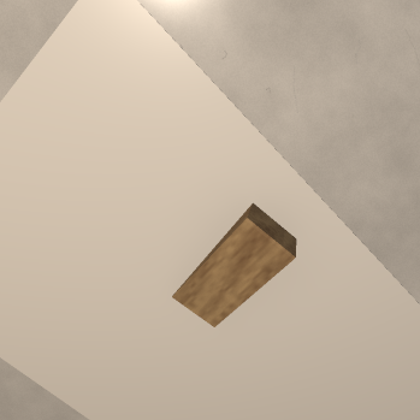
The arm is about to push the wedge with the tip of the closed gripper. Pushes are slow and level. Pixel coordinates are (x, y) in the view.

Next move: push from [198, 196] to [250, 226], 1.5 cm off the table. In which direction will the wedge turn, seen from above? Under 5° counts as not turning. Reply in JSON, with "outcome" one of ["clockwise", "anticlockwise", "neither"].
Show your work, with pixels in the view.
In the view, it goes mostly right.
The center of mass is at [242, 261].
The push's line passes above the center of mass.
Pushing right, above the center of mass, turns it clockwise.
Answer: {"outcome": "clockwise"}
